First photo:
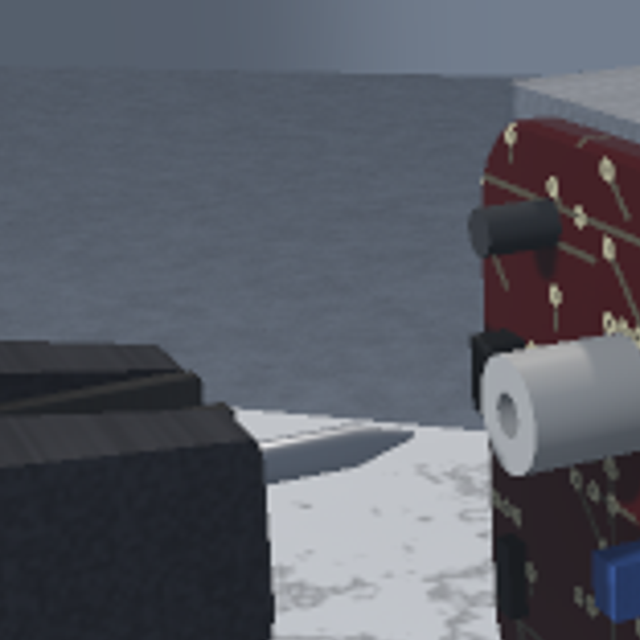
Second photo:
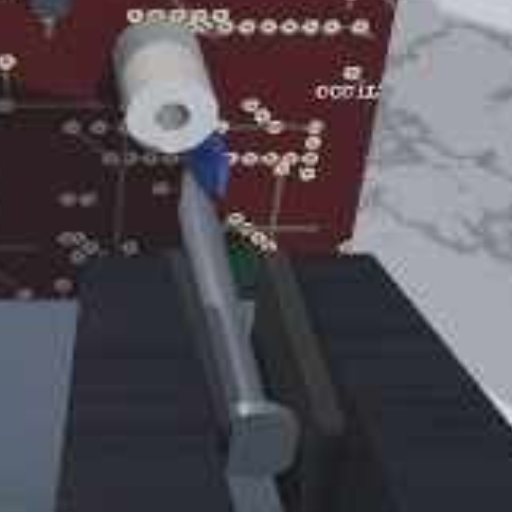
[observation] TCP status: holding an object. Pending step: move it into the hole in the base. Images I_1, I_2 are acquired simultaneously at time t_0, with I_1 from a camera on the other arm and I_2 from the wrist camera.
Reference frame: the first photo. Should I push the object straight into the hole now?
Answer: Yes. It's lined up and straight, so guide it straight in.
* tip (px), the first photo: (413, 434)
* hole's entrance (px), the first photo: (507, 415)
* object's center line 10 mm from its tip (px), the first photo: (291, 457)
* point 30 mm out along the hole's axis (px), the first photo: (139, 487)
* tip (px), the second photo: (186, 172)
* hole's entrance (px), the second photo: (172, 116)
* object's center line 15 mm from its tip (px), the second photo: (217, 296)
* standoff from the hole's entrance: 8.1 mm
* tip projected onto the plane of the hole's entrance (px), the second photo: (172, 116)
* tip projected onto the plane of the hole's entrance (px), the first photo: (507, 415)
